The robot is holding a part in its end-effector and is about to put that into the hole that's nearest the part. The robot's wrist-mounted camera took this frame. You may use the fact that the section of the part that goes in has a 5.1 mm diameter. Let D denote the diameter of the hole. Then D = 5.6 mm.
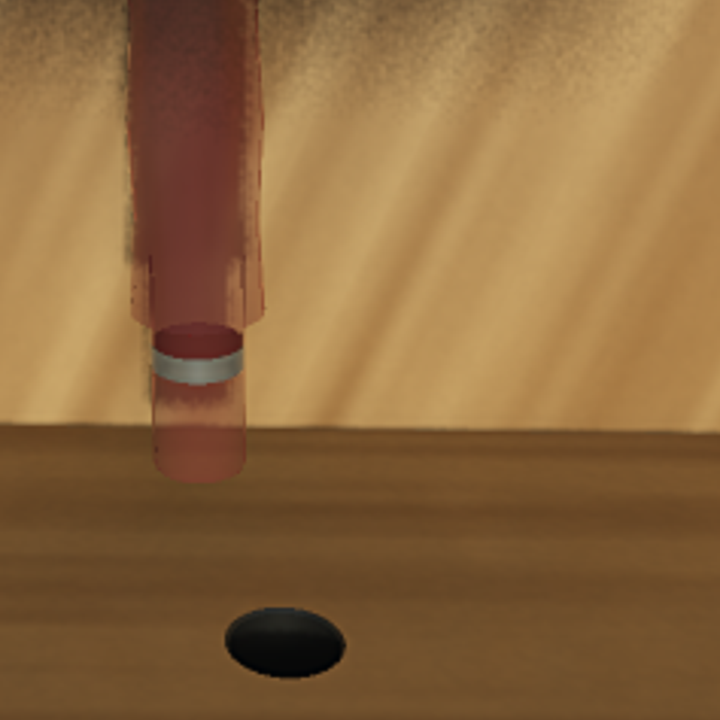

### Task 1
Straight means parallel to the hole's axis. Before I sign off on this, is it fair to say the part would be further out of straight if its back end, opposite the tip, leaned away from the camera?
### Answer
Yes

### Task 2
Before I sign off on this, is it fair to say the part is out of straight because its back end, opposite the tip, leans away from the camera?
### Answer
Yes

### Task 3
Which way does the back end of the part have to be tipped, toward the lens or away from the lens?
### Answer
Toward the lens

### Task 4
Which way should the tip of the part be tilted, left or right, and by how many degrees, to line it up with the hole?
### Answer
Left, 2 degrees

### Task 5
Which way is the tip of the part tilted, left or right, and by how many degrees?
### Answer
Right, 2 degrees

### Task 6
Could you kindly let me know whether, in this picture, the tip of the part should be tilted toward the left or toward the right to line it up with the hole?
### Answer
The tip should be tilted toward the left.

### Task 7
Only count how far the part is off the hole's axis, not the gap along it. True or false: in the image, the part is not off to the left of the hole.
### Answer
False

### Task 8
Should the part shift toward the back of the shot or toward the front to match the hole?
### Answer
Toward the front

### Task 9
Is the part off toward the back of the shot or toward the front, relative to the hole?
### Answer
Toward the back
